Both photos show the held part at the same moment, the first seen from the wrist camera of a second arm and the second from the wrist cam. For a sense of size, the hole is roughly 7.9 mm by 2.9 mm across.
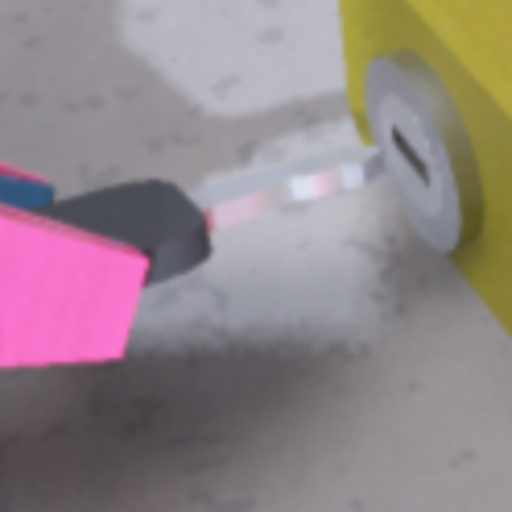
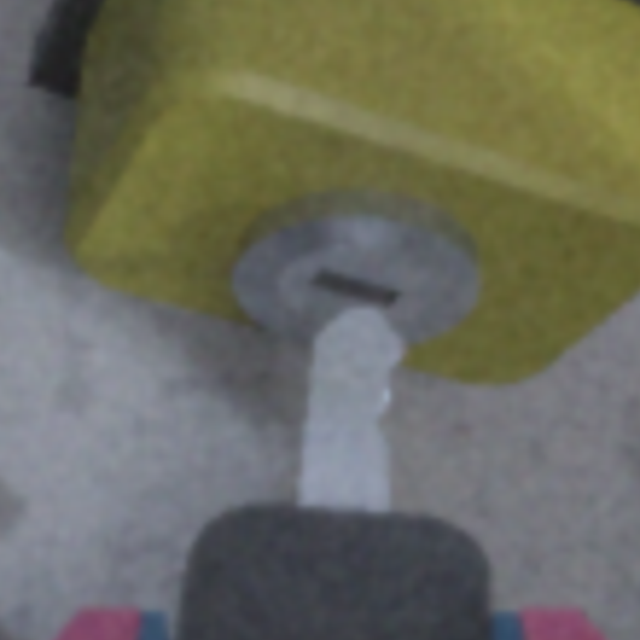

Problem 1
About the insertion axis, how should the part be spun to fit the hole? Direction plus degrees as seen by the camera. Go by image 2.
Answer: CW 25.6°

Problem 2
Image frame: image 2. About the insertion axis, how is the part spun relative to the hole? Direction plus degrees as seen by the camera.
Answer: CCW 25.6°

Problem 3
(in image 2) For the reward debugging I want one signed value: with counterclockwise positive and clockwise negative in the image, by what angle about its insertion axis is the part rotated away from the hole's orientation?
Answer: 25.6°

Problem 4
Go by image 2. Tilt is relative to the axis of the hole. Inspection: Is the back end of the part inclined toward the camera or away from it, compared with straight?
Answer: The back end is inclined 3.6° toward the camera.

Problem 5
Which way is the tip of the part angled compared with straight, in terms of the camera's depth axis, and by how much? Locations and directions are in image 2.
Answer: Away from the camera, 3.6°

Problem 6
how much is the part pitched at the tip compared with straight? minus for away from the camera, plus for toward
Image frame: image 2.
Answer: -3.6°

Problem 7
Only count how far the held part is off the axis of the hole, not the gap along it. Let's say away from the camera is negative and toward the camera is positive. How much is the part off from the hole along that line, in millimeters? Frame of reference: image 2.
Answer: +1 mm

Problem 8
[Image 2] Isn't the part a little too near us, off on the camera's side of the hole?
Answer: Yes

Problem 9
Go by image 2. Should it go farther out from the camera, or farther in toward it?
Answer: Farther out from the camera, 1 mm.

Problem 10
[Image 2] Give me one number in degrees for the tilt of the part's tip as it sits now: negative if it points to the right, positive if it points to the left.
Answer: -3.2°

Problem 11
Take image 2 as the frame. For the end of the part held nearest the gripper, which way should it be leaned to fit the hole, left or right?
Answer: right

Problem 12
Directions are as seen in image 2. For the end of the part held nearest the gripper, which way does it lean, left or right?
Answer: left
